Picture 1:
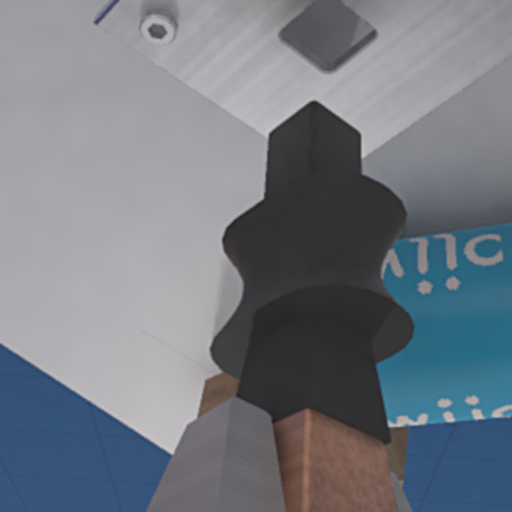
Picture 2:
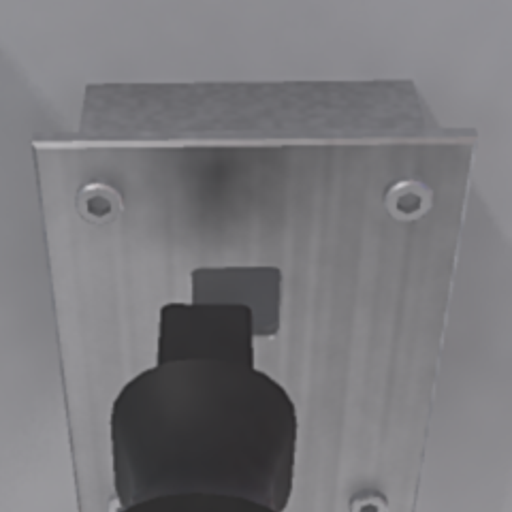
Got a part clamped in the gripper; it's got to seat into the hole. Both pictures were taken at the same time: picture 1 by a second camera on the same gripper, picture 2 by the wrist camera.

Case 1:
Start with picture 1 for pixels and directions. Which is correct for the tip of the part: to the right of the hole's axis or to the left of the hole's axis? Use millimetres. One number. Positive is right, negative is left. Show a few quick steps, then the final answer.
Tip at (314, 132), hole at (327, 35)
Gap along the axis ≈ 10.3 mm
Pushed straight in, it lands at (317, 72)
Its miss has a component of 9.1 px left
Scale that way ≈ 8.56 px/mm
Offset = 9.1 / 8.56 = 1.1 mm
Answer: -1.1
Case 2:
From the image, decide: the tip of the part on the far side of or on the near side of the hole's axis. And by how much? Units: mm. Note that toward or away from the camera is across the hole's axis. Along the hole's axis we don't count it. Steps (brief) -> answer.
Picture 1: tip at (314, 132), hole at (327, 35)
Picture 2: tip at (206, 337), hole at (236, 304)
Let g be the gap along the axis, d the offset away from picture 1's camera, and s the offset to the right in picture 1
s ≈ -1.1 mm
In picture 1 it looks 10.6 mm out along the axis: 0.61 g + 0.79 d + 0.01 s = 10.6
In picture 2 it looks 2.7 mm out along the axis: 0.63 g - 0.6 d + 0.5 s = 2.7
Solving: g = 10.3 mm, d = 5.4 mm
Answer: 5.4 mm to the far side
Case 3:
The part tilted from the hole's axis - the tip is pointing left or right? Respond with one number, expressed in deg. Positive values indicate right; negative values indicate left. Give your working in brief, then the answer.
Tip at (314, 132)
30 mm back along its center line: (308, 372)
If it were straight, that would be at (304, 370)
The difference has a component of 4.1 px right
At about 11.28 px/mm, that's 4.1 / 11.28 = 0.4 mm
Its tail end leans asin(0.4 / 30) = 1° that way, so its tip points left
Answer: -1
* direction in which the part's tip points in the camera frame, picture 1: [0.03, -0.77, 0.63]
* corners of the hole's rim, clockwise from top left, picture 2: (191, 269), (281, 268), (278, 337), (192, 338)
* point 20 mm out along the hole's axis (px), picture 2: (240, 456)
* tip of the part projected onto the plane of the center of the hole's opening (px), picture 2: (206, 264)
